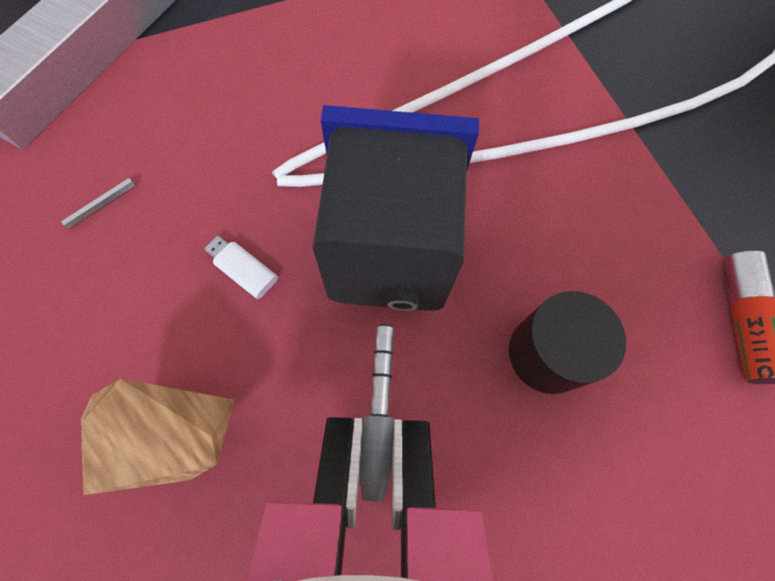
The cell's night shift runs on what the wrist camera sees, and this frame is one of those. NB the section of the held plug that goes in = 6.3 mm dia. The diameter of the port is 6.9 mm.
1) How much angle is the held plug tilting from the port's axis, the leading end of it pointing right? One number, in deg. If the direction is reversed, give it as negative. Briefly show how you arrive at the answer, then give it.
Leading end at (385, 325)
50 mm back along its center line: (374, 486)
If it were straight, that would be at (371, 486)
The difference has a component of 2.9 px right
At about 3.33 px/mm, that's 2.9 / 3.33 = 0.9 mm
Its back end leans asin(0.9 / 50) = 1° that way, so its leading end points left
Answer: -1

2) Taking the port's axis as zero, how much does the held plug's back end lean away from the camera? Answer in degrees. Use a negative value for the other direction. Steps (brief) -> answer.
If it were straight, the held plug would be seen about 75° from end-on
It's seen about 75° from end-on
Its back end leans 75 - 75 = 0°
Answer: 0

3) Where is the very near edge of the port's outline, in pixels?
(402, 302)

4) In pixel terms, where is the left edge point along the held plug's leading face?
(379, 325)

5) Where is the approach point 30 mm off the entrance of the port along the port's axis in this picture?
(395, 394)

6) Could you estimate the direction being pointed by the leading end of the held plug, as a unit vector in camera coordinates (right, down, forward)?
[0.07, -0.94, 0.34]

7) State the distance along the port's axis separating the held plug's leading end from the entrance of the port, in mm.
7.5

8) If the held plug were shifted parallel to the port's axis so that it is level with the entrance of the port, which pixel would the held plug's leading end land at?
(387, 304)
